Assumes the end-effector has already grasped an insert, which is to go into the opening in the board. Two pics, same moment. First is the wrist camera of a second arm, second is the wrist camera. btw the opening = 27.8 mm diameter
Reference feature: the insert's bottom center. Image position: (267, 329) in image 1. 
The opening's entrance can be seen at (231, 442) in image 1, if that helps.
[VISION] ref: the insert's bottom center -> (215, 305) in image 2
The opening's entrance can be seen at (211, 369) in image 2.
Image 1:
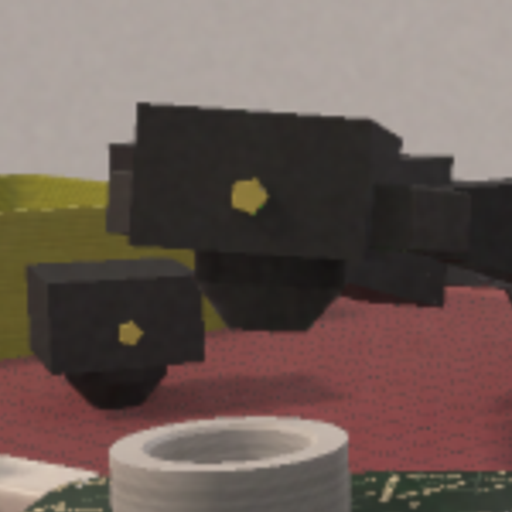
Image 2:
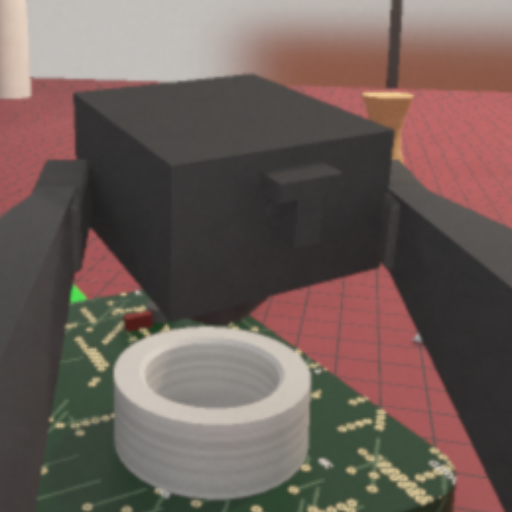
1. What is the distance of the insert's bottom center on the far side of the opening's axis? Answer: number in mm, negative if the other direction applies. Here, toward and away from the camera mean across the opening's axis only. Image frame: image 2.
-10.7
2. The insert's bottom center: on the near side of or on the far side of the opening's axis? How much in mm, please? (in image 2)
Near side, 10.7 mm
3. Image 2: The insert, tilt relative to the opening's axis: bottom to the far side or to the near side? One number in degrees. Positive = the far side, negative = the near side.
8
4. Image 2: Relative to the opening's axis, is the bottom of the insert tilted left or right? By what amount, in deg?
Left, 1°
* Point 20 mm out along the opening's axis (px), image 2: (213, 277)
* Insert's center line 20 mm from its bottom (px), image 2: (218, 206)
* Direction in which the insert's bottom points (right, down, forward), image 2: [-0.01, 0.95, 0.31]
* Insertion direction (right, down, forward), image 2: [-0.01, 0.99, 0.17]
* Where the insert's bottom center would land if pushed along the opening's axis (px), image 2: (213, 396)
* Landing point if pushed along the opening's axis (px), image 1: (270, 429)
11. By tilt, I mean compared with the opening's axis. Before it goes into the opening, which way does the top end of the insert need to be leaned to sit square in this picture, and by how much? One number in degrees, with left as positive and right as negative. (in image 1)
5°
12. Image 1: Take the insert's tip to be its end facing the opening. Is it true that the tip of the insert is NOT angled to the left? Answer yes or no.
no
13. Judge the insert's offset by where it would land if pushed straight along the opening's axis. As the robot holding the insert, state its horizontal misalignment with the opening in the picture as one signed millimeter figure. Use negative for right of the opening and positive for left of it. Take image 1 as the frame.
-6.7 mm
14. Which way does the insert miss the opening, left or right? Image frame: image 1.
right
